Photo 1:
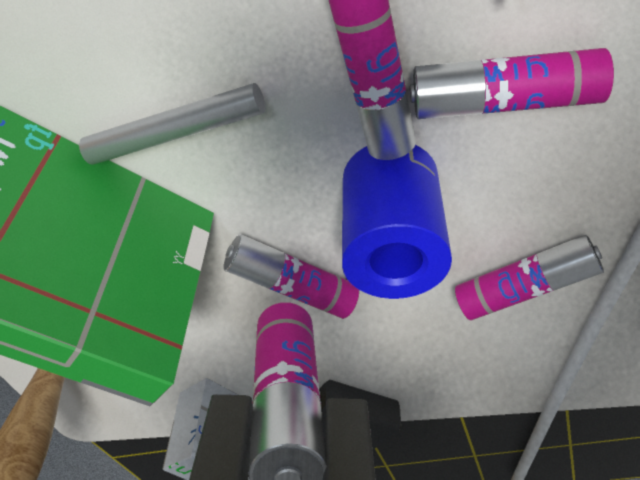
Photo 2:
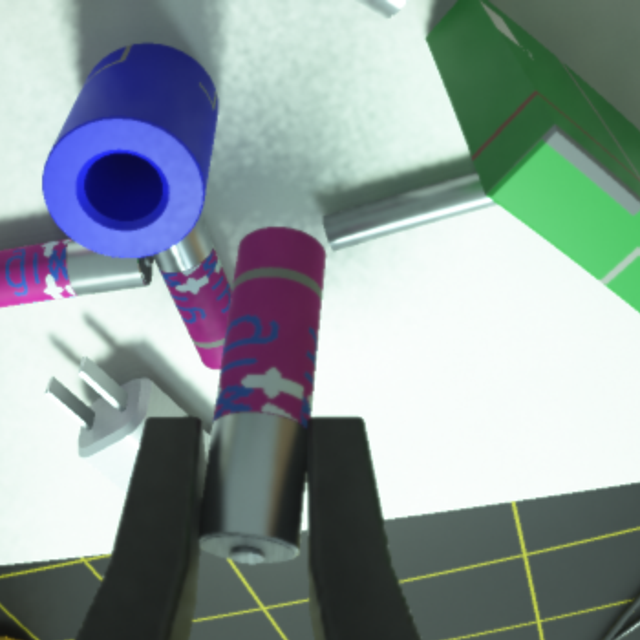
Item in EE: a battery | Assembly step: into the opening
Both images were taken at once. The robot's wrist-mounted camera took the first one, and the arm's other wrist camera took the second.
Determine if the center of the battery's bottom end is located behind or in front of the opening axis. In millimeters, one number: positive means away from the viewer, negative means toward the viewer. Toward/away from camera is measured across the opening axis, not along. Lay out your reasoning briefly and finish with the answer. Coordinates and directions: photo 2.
Photo 2: tip at (282, 251), opening at (122, 191)
Photo 1: tip at (284, 325), opening at (396, 264)
Let g be the gap along the axis, d the offset away from photo 2's camera, and s the offset to the right in photo 2
s ≈ 29.1 mm
In photo 2 it looks 1.7 mm out along the axis: 0.52 g + 0.84 d - 0.15 s = 1.7
In photo 1 it looks 13.6 mm out along the axis: 0.74 g - 0.63 d - 0.23 s = 13.6
Solving: g = 22.0 mm, d = -6.4 mm
Final answer: -6.4

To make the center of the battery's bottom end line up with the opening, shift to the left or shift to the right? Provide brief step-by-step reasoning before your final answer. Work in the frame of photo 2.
Tip at (282, 251), opening at (122, 191)
Gap along the axis ≈ 21.8 mm
Pushed straight in, it lands at (283, 185)
Its miss has a component of 158.2 px to the right
Scale that way ≈ 5.43 px/mm
Offset = 158.2 / 5.43 = 29.1 mm
Final answer: Left

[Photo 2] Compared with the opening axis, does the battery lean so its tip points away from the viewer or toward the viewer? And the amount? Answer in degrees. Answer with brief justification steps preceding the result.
Tip at (282, 251)
50 mm back along its center line: (247, 550)
If it were straight, that would be at (280, 487)
The difference has a component of 87.5 px away from the viewer
At about 4.86 px/mm, that's 87.5 / 4.86 = 18.0 mm
Its rear end leans asin(18.0 / 50) = 21° that way, so its tip points toward the viewer
Final answer: 21° toward
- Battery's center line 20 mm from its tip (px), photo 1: (285, 373)
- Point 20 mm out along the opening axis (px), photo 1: (400, 321)
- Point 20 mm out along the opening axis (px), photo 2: (103, 251)
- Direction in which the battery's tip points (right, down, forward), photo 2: [0.09, -0.92, 0.39]
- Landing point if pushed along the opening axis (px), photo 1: (290, 263)

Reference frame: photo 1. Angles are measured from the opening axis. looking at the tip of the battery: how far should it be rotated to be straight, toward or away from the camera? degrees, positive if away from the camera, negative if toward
-20°

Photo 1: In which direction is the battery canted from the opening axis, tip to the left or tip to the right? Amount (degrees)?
6° left
